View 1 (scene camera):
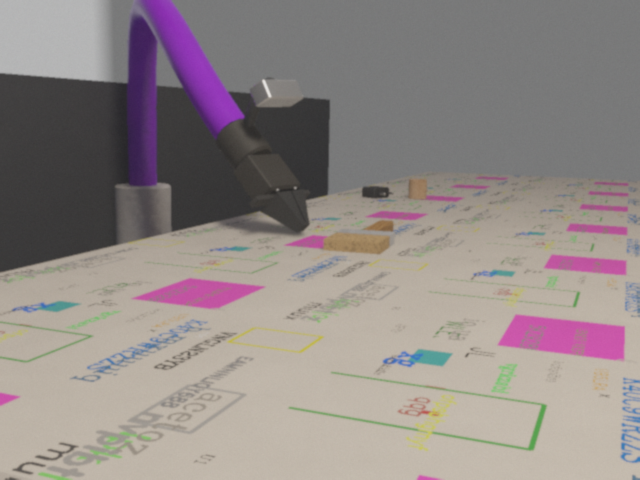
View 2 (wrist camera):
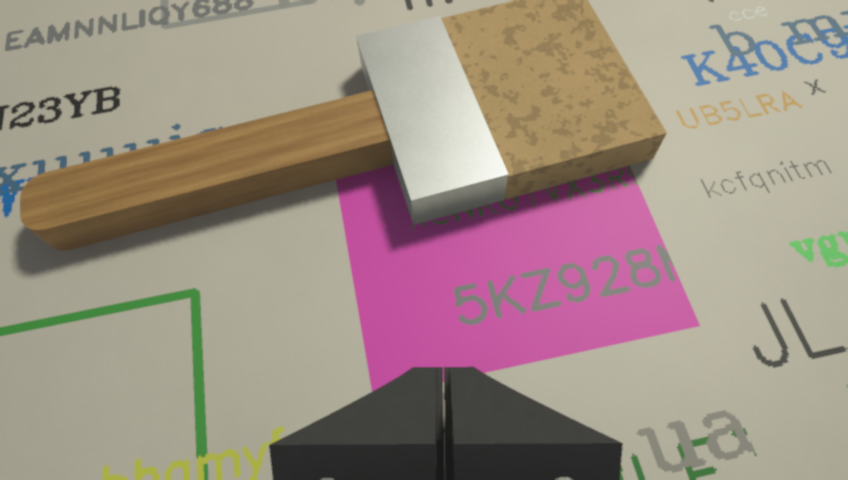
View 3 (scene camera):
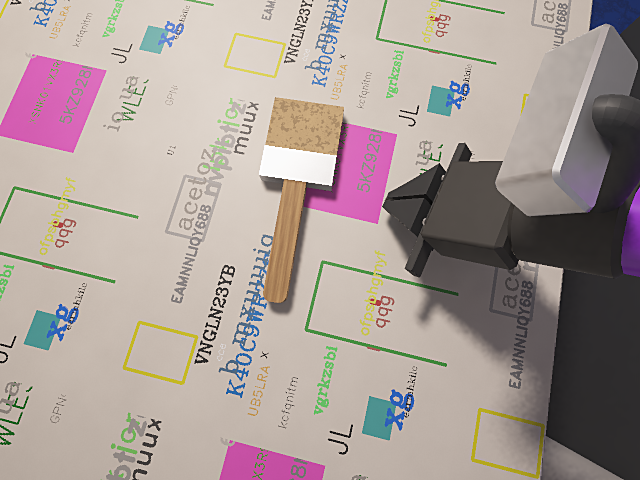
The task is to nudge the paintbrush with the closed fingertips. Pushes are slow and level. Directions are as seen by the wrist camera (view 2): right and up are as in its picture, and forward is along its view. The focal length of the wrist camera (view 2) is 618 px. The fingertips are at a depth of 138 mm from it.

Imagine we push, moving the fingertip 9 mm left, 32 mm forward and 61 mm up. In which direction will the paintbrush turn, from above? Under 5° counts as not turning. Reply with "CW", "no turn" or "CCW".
no turn

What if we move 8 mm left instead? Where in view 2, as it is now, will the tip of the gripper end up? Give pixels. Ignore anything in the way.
(407, 391)

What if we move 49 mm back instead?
(454, 474)

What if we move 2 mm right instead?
(454, 391)
